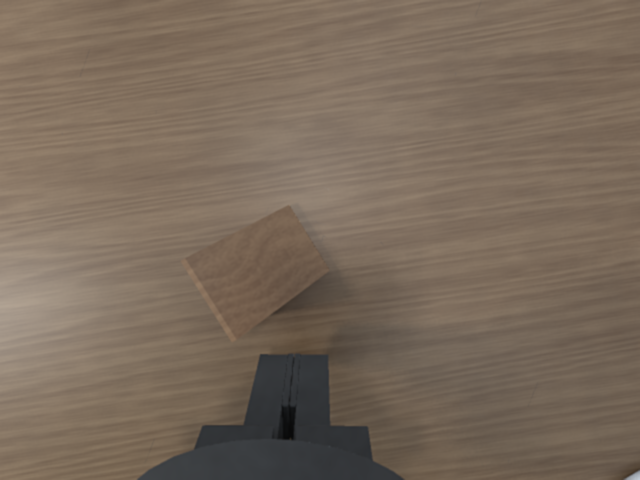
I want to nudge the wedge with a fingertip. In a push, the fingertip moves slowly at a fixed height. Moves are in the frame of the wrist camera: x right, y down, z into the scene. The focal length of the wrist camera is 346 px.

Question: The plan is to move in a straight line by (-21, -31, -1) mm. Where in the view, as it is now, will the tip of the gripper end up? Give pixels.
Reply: (243, 294)

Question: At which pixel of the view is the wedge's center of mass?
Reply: (254, 272)

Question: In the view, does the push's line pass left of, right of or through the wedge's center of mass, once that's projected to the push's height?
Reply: Left of it

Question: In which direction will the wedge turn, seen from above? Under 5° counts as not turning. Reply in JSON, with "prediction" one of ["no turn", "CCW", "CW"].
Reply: {"prediction": "CW"}

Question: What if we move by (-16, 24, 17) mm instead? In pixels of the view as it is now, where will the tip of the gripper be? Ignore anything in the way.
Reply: (262, 408)

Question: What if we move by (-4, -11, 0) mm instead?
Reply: (284, 343)

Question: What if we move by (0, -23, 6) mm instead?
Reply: (295, 311)

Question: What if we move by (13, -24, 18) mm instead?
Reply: (326, 302)
